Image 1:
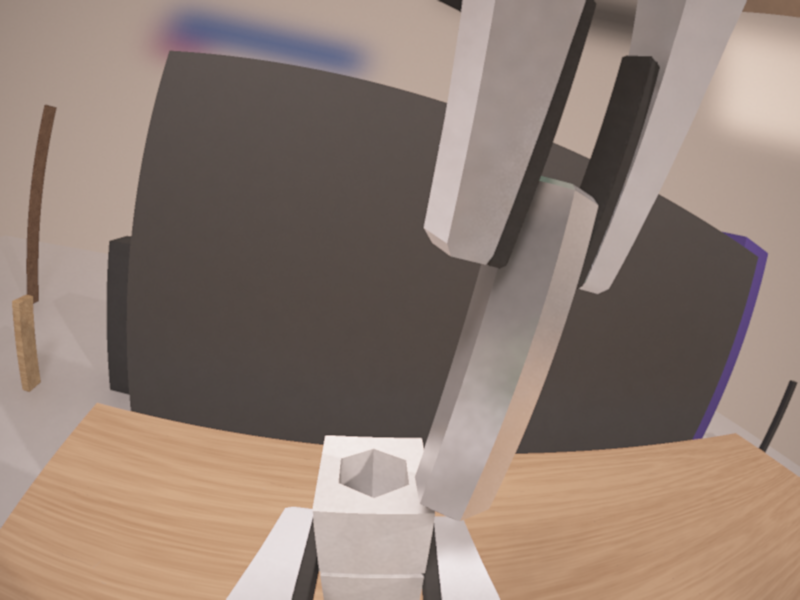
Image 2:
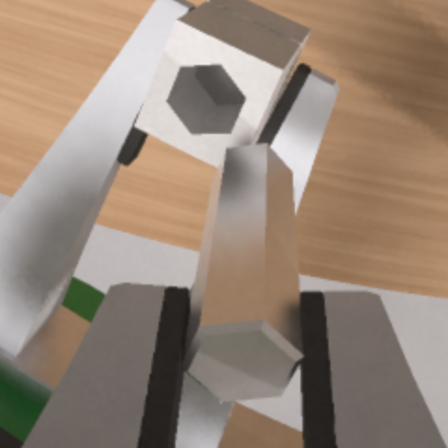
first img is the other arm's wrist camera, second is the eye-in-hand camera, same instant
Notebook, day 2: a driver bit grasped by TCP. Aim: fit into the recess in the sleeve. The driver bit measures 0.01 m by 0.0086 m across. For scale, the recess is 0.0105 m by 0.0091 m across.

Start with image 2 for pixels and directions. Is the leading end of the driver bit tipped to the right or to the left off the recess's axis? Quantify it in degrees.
11 degrees left
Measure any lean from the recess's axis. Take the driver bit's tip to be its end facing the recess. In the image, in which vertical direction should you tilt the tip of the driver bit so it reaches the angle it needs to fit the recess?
Down
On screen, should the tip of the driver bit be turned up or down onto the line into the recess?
down
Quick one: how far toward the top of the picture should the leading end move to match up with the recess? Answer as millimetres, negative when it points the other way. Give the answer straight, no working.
9.2
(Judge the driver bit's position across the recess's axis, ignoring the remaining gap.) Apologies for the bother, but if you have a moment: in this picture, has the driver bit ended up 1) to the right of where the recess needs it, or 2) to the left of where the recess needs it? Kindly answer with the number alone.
1
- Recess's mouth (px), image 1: (373, 471)
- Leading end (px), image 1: (449, 497)
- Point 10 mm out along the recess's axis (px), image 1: (375, 408)
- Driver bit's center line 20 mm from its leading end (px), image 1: (506, 346)
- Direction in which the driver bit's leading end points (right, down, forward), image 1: [-0.25, 0.95, 0.19]
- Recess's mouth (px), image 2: (205, 100)
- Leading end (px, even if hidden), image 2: (252, 174)
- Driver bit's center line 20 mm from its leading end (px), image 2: (247, 259)
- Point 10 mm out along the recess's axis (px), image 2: (180, 127)
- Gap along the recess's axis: 1.0 mm
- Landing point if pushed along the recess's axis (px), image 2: (254, 171)
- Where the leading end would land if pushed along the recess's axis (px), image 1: (448, 502)
